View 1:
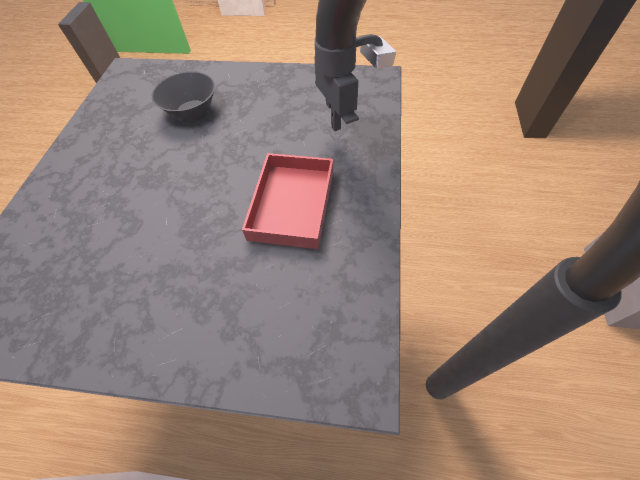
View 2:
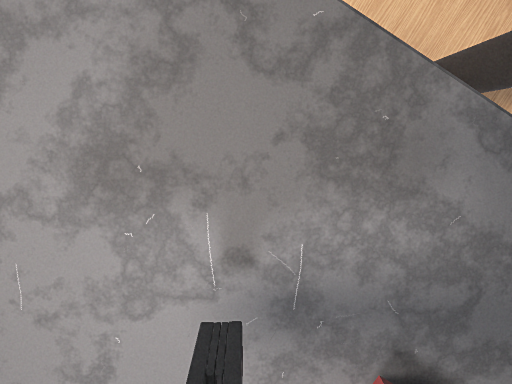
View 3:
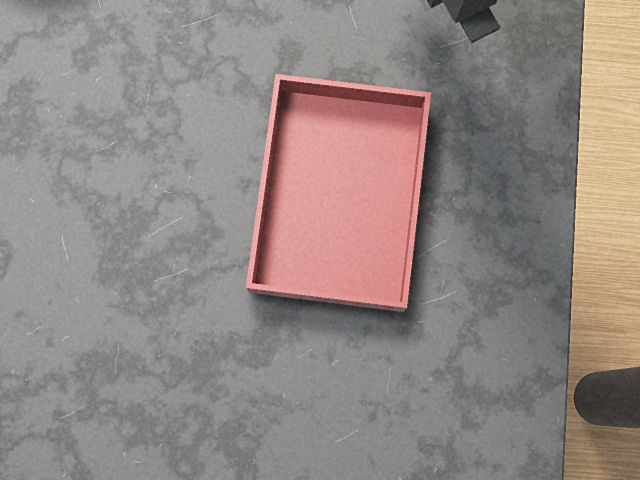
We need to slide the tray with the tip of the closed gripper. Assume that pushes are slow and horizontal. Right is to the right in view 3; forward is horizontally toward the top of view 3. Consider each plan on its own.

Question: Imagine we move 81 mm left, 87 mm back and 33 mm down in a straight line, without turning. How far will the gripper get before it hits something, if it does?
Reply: About 91 mm

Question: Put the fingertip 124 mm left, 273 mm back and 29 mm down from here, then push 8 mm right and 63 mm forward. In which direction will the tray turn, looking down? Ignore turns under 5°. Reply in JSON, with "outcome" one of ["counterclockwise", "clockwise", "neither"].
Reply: {"outcome": "clockwise"}

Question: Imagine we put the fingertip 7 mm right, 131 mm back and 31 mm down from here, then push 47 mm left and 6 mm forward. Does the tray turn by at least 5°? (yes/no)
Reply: yes

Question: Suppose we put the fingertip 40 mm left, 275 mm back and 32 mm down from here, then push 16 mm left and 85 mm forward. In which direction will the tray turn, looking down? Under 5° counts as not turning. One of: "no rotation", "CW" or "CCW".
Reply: CCW

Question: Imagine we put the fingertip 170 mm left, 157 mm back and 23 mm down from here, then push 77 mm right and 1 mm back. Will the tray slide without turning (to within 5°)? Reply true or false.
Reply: true

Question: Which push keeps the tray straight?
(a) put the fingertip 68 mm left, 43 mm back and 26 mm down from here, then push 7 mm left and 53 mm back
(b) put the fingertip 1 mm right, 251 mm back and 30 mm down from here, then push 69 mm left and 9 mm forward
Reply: (a)

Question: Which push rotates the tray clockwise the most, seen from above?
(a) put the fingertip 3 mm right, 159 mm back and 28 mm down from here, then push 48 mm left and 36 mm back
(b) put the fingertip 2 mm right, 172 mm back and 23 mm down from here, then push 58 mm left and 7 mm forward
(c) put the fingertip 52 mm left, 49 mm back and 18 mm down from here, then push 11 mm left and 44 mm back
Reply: (a)

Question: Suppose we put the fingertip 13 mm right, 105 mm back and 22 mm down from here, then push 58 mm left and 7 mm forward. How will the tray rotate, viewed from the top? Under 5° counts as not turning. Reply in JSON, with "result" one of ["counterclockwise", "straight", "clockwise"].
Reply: {"result": "counterclockwise"}

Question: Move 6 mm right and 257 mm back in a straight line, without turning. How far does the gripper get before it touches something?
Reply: All the way

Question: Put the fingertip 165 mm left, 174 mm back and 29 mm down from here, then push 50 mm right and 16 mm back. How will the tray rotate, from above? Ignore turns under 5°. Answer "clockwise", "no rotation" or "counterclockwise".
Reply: counterclockwise

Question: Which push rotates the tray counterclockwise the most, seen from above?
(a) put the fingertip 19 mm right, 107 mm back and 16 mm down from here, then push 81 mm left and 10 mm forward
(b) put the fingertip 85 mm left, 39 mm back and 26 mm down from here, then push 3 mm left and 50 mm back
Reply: (a)

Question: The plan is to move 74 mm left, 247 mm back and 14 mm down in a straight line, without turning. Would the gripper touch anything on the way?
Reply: Yes.
